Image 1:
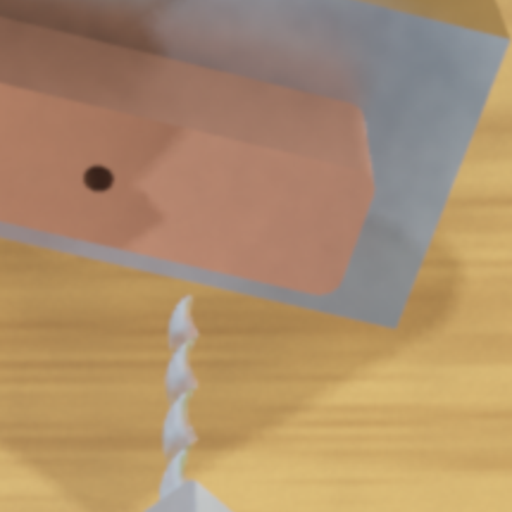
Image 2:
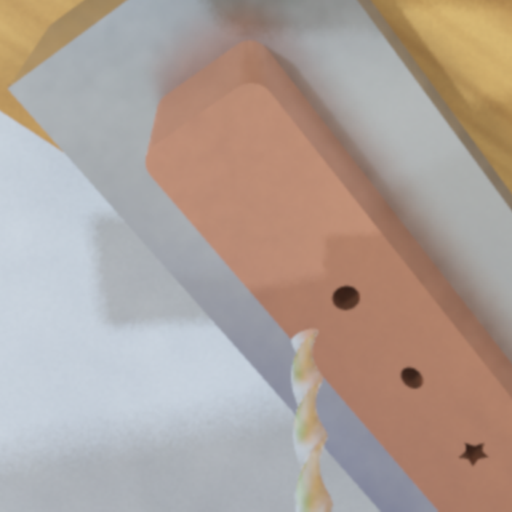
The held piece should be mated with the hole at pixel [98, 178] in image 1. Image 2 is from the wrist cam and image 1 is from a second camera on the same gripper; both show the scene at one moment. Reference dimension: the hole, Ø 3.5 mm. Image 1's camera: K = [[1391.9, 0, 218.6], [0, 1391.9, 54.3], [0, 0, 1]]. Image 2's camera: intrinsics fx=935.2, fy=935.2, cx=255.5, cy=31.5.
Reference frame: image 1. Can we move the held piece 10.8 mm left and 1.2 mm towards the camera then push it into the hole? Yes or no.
Yes. It's already straight, so go ahead.
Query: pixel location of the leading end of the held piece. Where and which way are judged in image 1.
[184, 306]
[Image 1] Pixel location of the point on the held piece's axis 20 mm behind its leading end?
[179, 440]
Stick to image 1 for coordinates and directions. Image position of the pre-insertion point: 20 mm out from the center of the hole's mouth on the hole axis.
[78, 283]
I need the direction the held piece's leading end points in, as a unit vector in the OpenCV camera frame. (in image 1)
[0.00, -0.42, 0.91]
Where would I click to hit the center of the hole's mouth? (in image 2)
[346, 298]
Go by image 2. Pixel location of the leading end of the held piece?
[304, 336]
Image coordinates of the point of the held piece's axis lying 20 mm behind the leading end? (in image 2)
[313, 489]
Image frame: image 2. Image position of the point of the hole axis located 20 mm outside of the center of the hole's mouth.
[366, 408]
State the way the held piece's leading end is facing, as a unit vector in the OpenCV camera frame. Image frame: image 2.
[0.02, -0.30, 0.95]
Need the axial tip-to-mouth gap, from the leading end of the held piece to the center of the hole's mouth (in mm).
19.9 mm
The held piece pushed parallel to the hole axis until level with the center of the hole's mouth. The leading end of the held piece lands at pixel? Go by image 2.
[294, 236]
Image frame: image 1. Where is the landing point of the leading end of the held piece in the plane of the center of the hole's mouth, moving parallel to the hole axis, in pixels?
[192, 200]
